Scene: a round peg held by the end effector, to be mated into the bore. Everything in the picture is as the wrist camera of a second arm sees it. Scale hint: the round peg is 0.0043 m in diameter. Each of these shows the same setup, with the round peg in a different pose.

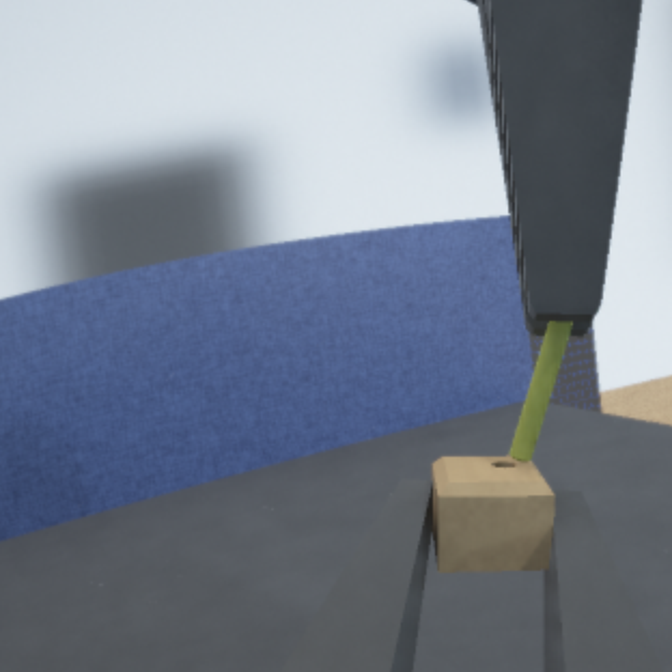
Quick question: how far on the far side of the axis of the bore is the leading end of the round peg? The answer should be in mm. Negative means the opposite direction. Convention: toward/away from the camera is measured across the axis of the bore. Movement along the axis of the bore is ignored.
0.0

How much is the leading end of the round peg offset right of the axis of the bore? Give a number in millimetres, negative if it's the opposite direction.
2.8
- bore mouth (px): (504, 464)

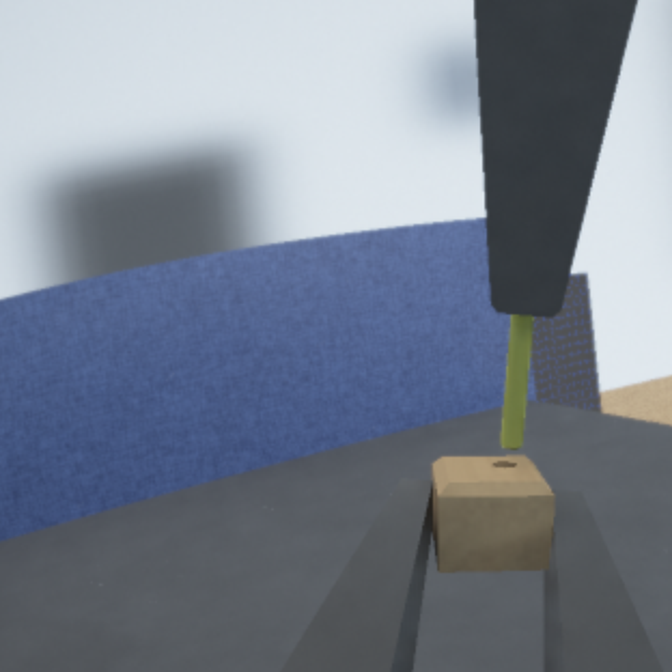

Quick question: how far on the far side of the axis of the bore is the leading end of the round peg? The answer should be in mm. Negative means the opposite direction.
4.0

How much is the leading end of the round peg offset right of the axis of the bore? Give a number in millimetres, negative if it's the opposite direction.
1.2
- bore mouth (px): (504, 464)

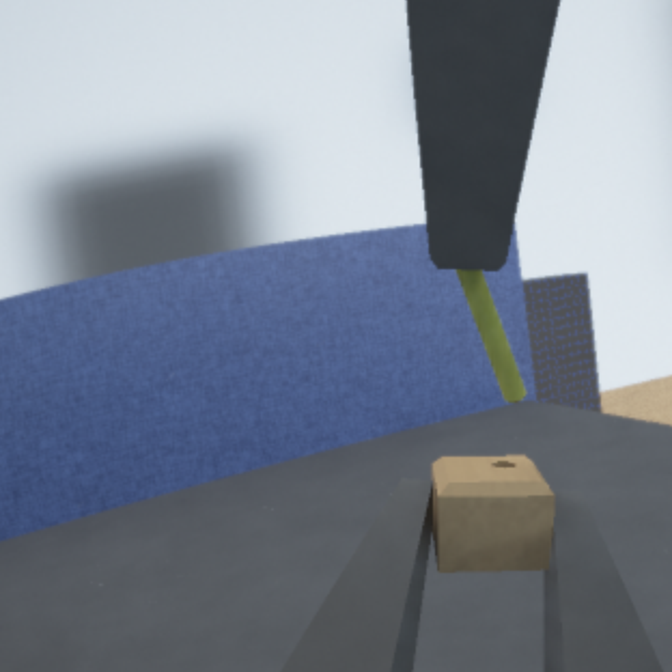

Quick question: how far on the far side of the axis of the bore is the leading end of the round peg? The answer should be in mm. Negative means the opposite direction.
0.7

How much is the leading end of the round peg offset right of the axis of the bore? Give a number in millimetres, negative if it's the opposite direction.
1.9
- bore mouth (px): (504, 464)

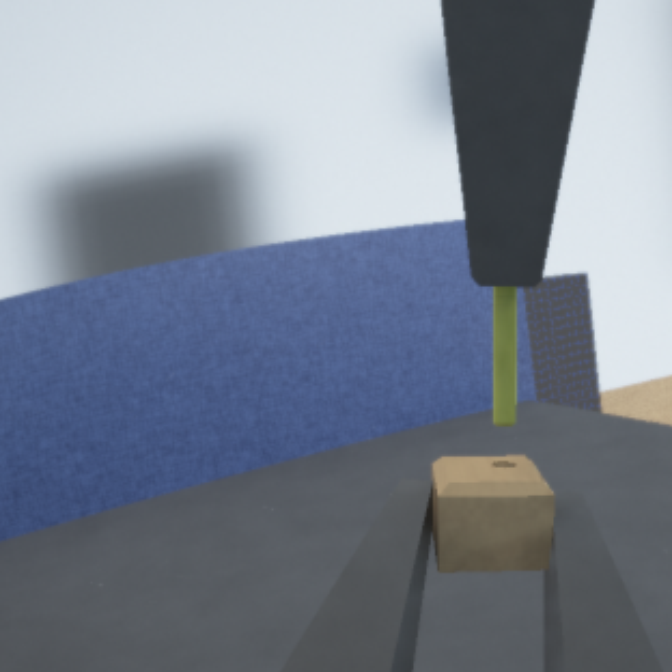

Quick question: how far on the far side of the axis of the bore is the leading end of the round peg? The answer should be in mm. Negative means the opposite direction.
0.0

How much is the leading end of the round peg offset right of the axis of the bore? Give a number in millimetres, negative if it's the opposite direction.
-0.1
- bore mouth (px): (504, 464)

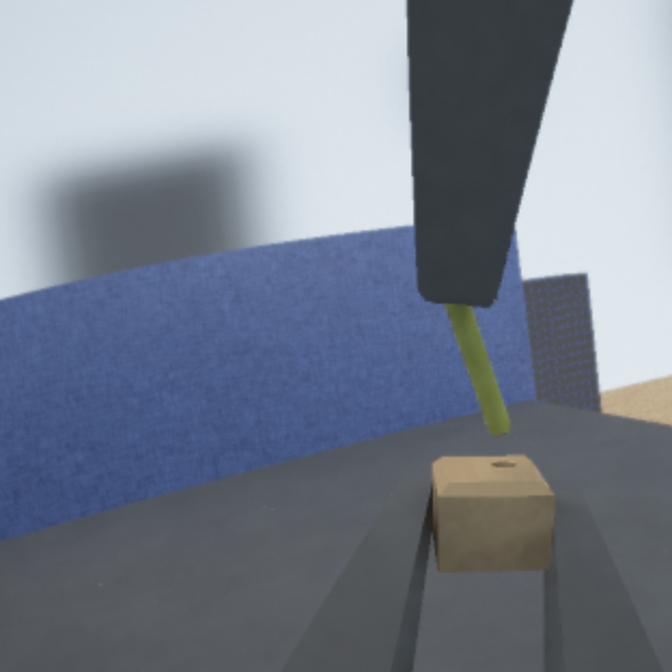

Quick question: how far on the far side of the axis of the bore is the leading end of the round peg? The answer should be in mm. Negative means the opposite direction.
-1.4

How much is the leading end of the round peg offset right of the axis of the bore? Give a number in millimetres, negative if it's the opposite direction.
-0.8
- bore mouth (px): (504, 464)

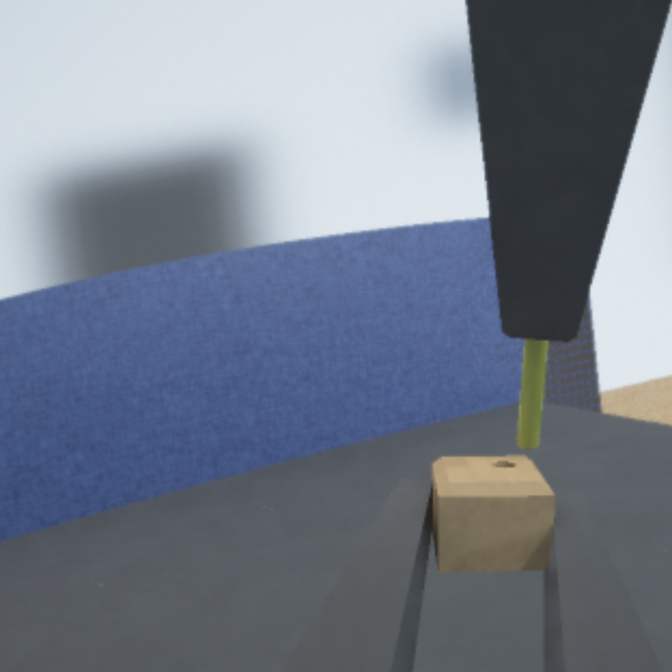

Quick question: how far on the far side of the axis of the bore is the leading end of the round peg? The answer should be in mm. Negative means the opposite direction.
5.0

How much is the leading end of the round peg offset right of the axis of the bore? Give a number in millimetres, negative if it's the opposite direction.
4.3
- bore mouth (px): (504, 464)

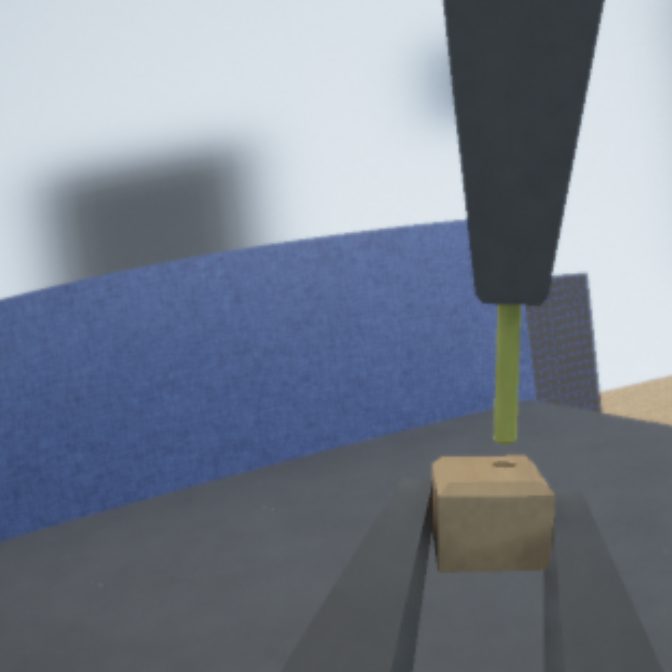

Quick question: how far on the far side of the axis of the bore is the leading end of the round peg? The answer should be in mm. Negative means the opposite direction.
0.0

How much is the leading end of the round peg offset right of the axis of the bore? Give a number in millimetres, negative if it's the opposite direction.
0.0
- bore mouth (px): (504, 464)

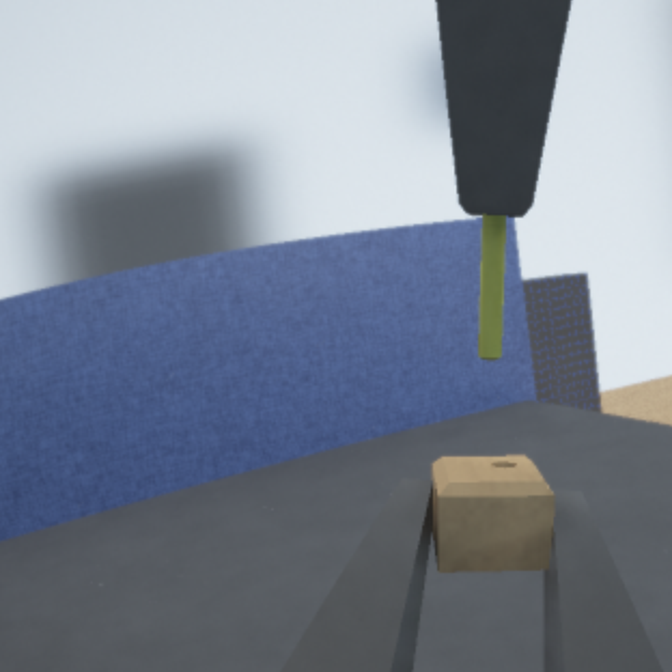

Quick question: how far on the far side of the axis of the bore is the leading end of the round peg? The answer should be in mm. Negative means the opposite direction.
-0.9

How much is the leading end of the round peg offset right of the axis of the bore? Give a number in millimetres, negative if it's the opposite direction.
-3.3
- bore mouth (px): (504, 464)
